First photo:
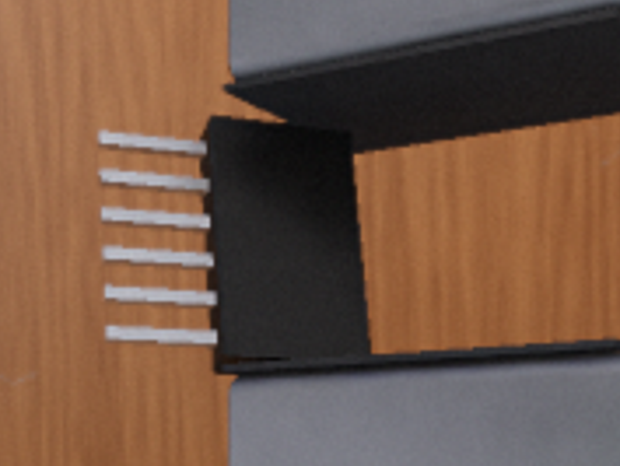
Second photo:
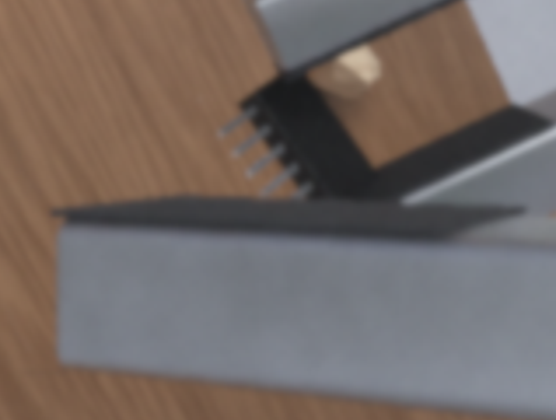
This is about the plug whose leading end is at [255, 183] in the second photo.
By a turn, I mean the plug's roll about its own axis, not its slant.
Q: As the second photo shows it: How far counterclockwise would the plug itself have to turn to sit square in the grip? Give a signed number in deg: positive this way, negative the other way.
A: -14

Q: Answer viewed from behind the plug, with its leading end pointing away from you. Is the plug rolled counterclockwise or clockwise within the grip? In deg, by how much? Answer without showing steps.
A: 14° clockwise

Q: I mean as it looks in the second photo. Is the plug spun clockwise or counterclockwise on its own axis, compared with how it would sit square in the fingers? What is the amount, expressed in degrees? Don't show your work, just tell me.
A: 14° counterclockwise

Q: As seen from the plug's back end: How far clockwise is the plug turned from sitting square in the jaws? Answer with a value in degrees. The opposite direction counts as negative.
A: 14
